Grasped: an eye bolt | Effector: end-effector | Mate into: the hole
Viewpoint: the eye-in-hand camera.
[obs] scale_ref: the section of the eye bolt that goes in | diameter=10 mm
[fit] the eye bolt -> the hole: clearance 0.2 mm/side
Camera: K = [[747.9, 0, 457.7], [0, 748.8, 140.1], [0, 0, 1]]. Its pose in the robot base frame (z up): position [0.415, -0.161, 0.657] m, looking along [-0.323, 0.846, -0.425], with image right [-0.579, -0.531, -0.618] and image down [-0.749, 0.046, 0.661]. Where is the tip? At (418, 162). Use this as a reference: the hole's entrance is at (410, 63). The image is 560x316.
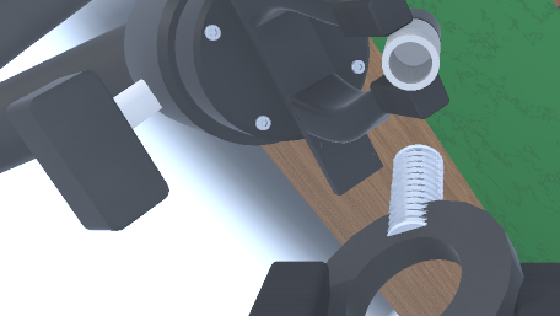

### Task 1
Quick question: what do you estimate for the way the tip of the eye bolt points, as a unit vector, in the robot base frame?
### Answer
[0.22, 0.63, -0.74]
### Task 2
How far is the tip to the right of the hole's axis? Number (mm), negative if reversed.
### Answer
4
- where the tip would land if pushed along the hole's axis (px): (424, 95)
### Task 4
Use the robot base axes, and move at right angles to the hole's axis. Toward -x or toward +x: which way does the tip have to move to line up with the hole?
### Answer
+x
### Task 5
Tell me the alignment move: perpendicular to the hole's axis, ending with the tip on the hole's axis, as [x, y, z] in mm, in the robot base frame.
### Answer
[8.6, -1.3, -1.6]
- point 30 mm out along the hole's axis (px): (403, 106)
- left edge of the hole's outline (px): (388, 60)
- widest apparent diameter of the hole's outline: 44 px
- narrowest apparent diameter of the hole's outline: 42 px
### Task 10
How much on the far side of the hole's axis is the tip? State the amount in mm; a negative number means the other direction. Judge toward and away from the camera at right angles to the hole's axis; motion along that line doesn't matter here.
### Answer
8
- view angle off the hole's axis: 17°
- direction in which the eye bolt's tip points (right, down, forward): [0.00, -0.63, 0.78]
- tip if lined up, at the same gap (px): (400, 123)
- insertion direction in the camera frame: [-0.01, -0.39, 0.92]
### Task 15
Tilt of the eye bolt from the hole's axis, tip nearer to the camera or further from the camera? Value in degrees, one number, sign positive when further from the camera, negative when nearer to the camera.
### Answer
-16
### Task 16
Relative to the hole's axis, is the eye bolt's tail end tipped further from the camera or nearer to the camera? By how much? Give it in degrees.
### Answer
16° further
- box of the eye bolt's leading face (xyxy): [394, 143, 443, 181]
